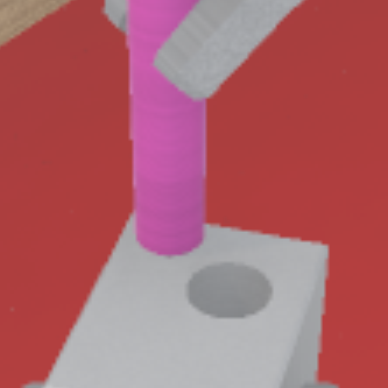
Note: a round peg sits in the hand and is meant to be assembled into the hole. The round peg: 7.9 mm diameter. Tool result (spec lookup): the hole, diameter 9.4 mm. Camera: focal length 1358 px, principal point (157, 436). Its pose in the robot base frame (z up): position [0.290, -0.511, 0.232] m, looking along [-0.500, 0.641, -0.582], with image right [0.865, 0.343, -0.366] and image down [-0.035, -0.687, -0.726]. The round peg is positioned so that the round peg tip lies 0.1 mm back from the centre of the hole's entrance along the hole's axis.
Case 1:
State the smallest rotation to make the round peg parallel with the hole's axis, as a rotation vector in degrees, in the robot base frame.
[0, 0, 0]
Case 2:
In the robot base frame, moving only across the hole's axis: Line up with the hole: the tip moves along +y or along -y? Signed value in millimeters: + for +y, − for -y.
-6.6
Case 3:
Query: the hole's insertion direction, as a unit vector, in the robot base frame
[-0.37, 0.00, -0.93]
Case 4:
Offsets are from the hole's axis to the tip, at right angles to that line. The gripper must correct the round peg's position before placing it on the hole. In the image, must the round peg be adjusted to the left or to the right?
To the right
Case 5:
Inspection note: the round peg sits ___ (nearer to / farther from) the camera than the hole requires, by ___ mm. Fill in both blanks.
Farther from, 9.1 mm
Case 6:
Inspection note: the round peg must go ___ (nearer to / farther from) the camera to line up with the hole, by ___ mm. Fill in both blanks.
Nearer to, 9.1 mm
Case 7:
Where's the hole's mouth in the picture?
(229, 290)
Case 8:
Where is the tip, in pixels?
(170, 236)
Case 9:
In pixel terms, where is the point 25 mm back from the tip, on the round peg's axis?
(167, 38)
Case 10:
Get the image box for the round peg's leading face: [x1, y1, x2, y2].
[139, 217, 200, 256]
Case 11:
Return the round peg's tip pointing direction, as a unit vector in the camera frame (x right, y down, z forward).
[0.02, 0.69, 0.73]
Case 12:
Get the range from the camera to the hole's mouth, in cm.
14.9 cm
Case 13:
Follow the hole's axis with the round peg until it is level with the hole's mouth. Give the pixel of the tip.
(170, 237)
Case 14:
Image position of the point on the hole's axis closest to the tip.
(229, 289)
